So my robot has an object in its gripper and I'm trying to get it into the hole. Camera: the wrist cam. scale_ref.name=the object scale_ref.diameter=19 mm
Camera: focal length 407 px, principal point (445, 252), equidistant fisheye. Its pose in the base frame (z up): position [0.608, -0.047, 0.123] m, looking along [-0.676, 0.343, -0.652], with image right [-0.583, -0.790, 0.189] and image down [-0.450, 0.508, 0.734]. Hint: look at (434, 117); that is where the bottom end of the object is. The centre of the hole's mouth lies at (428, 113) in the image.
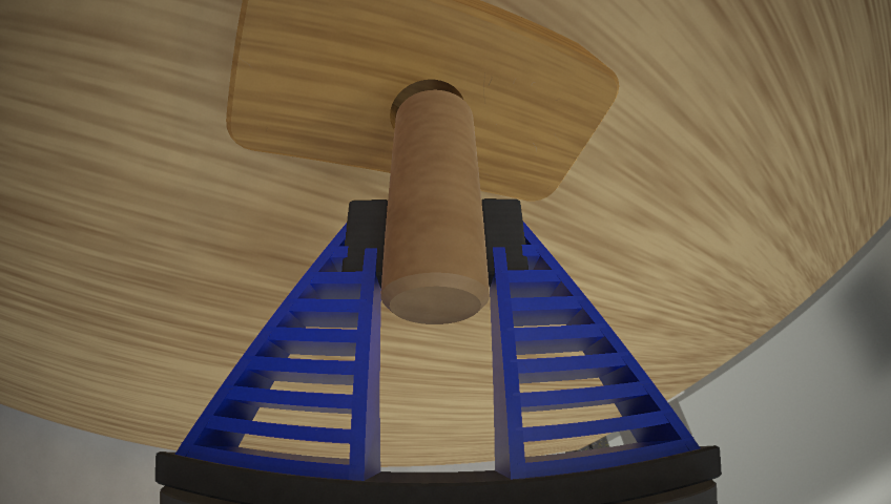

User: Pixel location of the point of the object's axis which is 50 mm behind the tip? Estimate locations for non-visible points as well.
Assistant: (435, 303)
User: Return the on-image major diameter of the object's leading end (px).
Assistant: 64 px
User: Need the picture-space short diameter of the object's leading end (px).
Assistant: 49 px
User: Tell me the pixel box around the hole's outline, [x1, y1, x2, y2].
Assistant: [390, 79, 465, 145]
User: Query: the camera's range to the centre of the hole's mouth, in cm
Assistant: 11.4 cm
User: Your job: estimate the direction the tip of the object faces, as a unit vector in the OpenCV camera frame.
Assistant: [-0.02, -0.84, 0.53]
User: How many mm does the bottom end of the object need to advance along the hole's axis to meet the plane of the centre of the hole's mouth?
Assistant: 10.8 mm
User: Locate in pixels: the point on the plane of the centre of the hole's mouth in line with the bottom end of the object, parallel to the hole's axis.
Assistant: (427, 98)
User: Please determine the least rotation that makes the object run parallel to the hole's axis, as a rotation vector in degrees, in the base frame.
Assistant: [13, 2, 0]
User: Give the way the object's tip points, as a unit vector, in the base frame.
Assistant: [0.03, -0.23, -0.97]
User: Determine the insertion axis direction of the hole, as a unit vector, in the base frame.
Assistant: [0.00, 0.00, -1.00]
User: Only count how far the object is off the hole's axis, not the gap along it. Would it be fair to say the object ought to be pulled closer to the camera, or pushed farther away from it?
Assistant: pushed
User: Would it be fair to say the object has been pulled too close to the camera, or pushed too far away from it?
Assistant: pulled
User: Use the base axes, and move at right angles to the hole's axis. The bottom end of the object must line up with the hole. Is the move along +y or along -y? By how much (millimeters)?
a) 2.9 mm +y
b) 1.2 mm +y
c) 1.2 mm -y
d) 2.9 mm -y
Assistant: a
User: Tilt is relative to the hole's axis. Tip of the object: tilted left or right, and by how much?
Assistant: Right by 12°
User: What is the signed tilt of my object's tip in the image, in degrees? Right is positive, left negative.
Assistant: 12°
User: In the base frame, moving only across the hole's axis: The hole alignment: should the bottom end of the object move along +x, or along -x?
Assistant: -x
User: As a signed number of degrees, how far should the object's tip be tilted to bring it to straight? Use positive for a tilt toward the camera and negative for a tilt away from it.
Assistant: -7°
